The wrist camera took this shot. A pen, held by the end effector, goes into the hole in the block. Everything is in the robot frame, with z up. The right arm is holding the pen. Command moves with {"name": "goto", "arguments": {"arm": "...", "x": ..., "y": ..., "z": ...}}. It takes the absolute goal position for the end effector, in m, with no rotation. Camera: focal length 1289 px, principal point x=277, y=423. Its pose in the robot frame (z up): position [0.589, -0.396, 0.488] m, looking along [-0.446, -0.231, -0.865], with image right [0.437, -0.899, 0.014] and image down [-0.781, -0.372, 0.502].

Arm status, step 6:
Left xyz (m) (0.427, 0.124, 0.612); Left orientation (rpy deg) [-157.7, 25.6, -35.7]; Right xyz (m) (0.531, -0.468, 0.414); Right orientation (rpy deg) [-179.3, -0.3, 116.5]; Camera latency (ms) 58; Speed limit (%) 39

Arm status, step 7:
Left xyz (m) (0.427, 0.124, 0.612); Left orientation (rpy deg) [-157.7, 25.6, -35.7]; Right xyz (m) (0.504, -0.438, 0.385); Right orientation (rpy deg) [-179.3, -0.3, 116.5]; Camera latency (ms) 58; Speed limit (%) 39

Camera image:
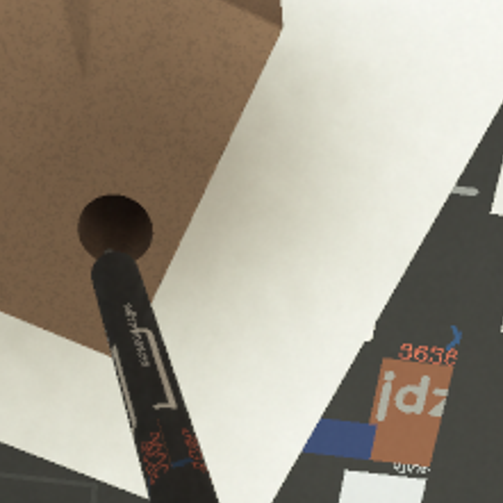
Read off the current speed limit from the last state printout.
39%
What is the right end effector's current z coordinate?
0.385 m
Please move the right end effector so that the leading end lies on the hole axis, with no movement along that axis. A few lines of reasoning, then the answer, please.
Now at (0.504, -0.438, 0.385)
Move by (-0.001, -0.001, 0.000)
x: 0.504 - 0.001 = 0.503
y: -0.438 - 0.001 = -0.439
z: 0.385 + 0.000 = 0.385
Answer: {"name": "goto", "arguments": {"arm": "right", "x": 0.503, "y": -0.439, "z": 0.385}}
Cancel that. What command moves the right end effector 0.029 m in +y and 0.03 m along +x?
{"name": "goto", "arguments": {"arm": "right", "x": 0.534, "y": -0.409, "z": 0.385}}
